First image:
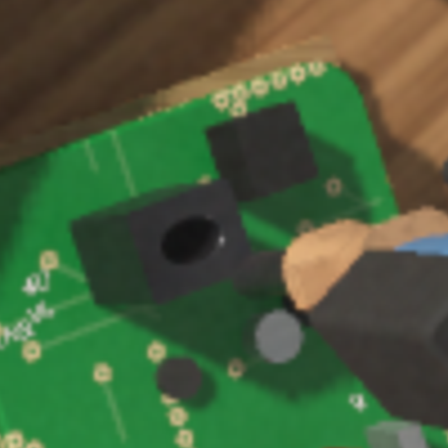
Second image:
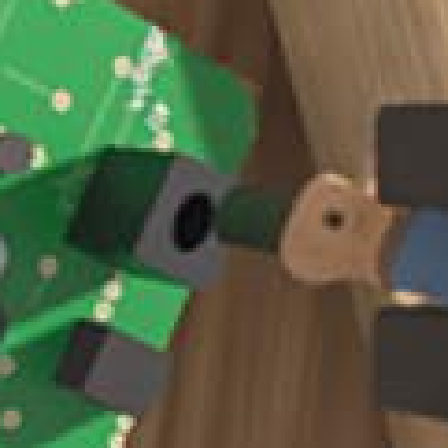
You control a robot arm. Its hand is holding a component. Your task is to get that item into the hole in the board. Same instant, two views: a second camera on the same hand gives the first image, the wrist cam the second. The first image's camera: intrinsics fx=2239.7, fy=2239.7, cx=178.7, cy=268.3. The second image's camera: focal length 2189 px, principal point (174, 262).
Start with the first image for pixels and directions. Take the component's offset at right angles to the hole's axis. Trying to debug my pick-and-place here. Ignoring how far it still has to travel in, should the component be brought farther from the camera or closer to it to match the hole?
Closer

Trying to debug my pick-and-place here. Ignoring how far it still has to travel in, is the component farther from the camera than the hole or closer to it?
Farther

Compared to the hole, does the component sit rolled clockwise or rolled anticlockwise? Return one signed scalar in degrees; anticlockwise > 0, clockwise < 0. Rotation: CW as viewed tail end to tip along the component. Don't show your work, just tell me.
-1

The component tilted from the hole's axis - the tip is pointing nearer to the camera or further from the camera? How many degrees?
0°

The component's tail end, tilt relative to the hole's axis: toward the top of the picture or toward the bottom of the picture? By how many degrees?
1° up
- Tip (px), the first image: (259, 274)
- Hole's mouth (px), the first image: (192, 240)
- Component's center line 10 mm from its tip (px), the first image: (309, 269)
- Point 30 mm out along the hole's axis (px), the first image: (336, 227)
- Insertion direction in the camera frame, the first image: [-0.40, 0.03, 0.92]
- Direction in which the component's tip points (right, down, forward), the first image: [-0.40, 0.05, 0.92]
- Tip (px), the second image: (233, 214)
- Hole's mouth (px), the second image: (193, 222)
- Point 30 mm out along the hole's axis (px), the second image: (367, 248)
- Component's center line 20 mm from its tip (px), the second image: (358, 235)
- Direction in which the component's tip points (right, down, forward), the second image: [-0.51, -0.11, 0.86]
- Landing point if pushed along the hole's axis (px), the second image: (165, 204)
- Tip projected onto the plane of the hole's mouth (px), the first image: (202, 277)

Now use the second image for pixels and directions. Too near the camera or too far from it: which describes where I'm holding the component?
Too near the camera.

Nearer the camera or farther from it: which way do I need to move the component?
Farther from it.
